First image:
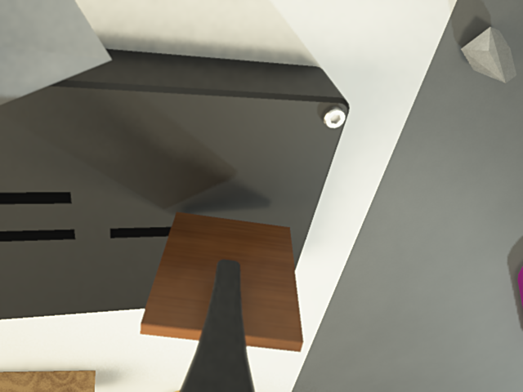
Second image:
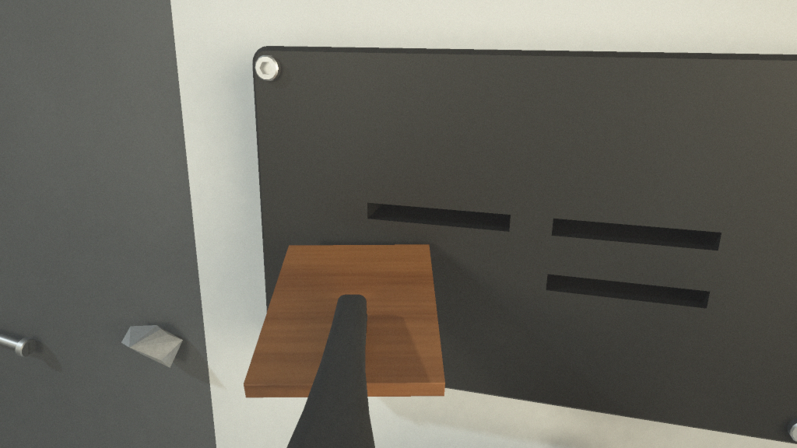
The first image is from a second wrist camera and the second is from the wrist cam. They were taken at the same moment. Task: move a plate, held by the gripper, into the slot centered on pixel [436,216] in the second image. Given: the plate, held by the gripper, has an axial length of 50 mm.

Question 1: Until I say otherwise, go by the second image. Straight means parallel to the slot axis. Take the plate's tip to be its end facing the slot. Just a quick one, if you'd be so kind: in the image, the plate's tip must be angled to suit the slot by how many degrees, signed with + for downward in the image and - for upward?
+11°
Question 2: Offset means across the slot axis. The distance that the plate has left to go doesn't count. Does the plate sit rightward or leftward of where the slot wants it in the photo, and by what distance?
Leftward, 19.1 mm
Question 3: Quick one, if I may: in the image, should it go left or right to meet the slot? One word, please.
right
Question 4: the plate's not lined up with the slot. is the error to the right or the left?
to the left
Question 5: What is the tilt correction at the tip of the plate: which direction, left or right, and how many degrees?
Right, 14°
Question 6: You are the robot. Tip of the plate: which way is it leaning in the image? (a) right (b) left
b
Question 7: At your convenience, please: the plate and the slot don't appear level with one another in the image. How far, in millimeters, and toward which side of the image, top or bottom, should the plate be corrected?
Toward the top, 8.6 mm
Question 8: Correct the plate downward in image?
No
